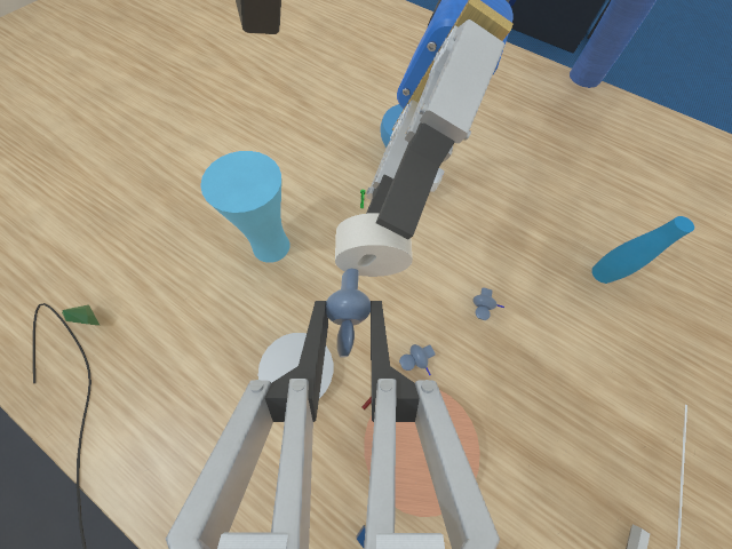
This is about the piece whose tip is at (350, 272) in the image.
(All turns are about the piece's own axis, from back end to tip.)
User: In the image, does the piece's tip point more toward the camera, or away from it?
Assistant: away
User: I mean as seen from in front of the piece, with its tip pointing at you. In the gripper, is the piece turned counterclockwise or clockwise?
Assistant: counterclockwise
